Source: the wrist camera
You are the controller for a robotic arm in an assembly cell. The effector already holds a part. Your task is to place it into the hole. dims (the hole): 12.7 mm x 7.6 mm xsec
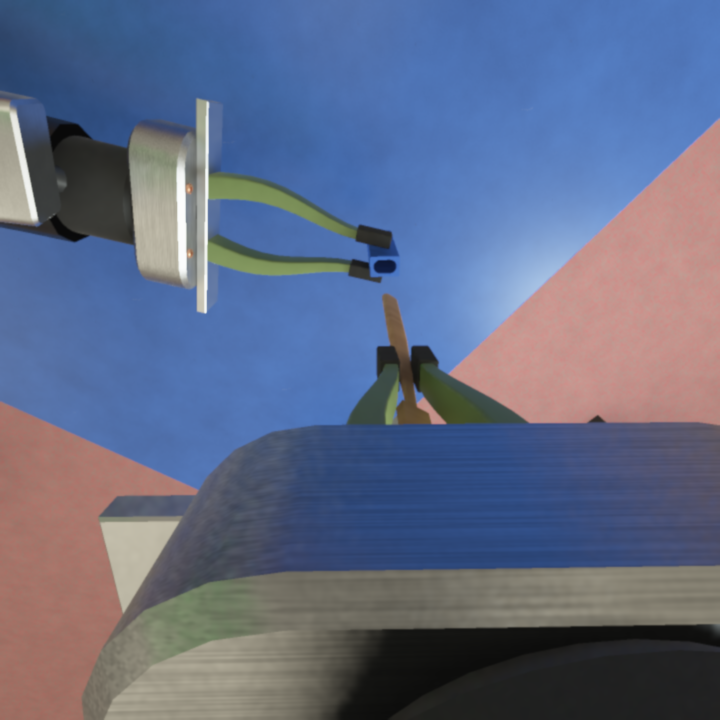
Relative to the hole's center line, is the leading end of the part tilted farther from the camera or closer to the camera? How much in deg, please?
0°

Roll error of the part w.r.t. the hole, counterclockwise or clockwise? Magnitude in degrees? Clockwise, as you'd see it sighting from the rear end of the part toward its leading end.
clockwise, 33°

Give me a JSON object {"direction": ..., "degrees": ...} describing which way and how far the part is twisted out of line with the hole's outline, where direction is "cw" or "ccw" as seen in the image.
{"direction": "cw", "degrees": 33}

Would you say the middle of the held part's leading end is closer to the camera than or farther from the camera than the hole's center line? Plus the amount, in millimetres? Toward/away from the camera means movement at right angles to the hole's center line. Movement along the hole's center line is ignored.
farther, 17.5 mm

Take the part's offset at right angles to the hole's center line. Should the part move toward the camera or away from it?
toward

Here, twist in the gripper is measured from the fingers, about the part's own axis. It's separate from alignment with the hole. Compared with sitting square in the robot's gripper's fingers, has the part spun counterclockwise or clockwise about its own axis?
clockwise

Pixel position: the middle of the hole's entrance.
[385, 266]

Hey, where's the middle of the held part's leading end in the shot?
[389, 296]

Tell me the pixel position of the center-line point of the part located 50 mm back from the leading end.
[397, 335]

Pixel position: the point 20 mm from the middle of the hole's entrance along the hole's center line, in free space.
[387, 278]

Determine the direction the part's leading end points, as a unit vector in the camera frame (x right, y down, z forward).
[-0.02, -0.52, 0.86]

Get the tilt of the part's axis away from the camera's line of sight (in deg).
21°

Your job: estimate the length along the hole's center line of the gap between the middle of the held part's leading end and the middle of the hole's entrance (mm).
0.1 mm

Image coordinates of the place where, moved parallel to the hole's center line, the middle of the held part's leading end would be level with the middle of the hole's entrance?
[389, 296]

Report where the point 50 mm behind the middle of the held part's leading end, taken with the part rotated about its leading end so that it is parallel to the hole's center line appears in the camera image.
[397, 335]

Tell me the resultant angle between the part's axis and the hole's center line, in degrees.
0°
